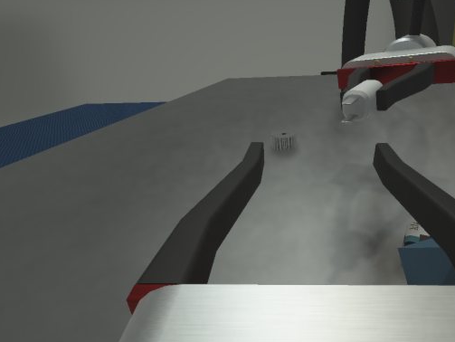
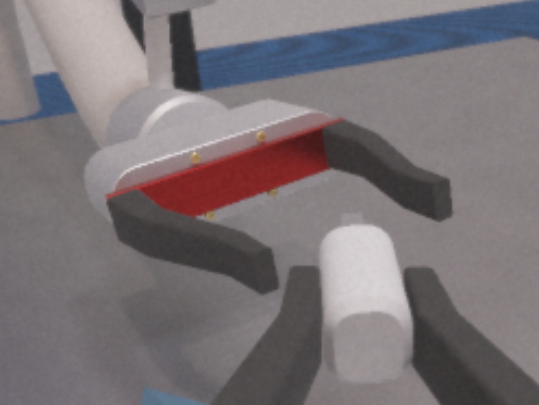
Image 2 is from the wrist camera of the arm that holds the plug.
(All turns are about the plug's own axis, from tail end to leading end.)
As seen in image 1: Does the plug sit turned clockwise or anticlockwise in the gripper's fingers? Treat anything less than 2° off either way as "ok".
Clockwise
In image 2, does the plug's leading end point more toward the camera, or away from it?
Away
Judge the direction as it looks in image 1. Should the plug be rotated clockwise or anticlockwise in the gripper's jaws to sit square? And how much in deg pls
Anticlockwise, 6.0°
